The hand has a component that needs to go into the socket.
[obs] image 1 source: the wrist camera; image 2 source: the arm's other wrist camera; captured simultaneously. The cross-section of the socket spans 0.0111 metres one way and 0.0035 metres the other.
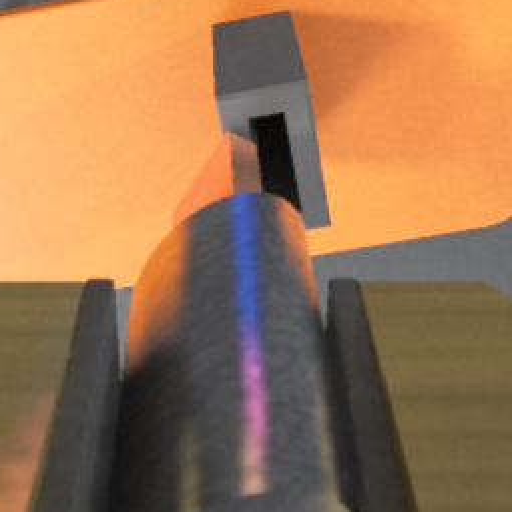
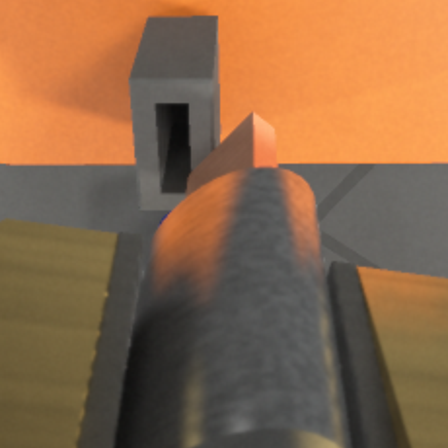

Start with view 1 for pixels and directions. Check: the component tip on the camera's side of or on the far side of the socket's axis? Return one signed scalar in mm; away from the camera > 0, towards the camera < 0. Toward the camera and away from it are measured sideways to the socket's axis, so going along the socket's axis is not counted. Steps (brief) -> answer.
View 1: tip at (213, 177), socket at (275, 166)
View 2: tip at (230, 150), socket at (174, 149)
Let g be the gap along the axis, d the offset away from view 1's camera, and s the offset to the right in view 1
s ≈ -5.9 mm
In view 1 it looks 0.1 mm out along the axis: 0.53 g + 0.85 d + 0.06 s = 0.1
In view 2 it looks -0.7 mm out along the axis: 0.53 g - 0.85 d + 0.07 s = -0.7
Solving: g = 0.2 mm, d = 0.4 mm
So: 0.4

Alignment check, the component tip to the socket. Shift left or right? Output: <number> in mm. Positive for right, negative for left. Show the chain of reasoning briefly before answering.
Tip at (213, 177), socket at (275, 166)
Gap along the axis ≈ 0.2 mm
Pushed straight in, it lands at (213, 176)
Its miss has a component of 63.4 px left
Scale that way ≈ 10.66 px/mm
Offset = 63.4 / 10.66 = 5.9 mm
So: 5.9

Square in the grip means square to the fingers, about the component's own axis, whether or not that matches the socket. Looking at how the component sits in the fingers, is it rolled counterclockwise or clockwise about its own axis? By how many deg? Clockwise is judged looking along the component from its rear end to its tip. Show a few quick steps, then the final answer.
Across its tip, its midline runs from (200, 171) to (225, 183)
Square in the fingers, that would run from (198, 177) to (227, 177)
So it's rolled about 31° clockwise
So: Clockwise, 31°

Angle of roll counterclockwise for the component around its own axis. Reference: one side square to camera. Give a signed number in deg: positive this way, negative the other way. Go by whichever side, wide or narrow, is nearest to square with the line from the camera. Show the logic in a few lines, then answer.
Across its tip, its midline runs from (200, 171) to (225, 183)
Square to the camera, that would run from (198, 177) to (227, 176)
So it's rolled about 32° clockwise
So: -32

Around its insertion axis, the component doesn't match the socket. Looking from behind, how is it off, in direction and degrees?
Clockwise by 42°

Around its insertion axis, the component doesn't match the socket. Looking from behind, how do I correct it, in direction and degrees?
Counter-clockwise by 42°
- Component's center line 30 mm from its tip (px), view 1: (221, 438)
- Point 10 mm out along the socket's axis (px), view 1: (285, 230)
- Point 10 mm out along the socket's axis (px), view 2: (165, 205)
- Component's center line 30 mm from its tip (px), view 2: (223, 378)
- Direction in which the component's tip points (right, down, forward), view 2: [0.03, -0.42, 0.91]
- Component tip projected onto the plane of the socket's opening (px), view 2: (230, 150)

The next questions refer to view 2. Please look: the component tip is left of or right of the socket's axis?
Right

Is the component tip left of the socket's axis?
No
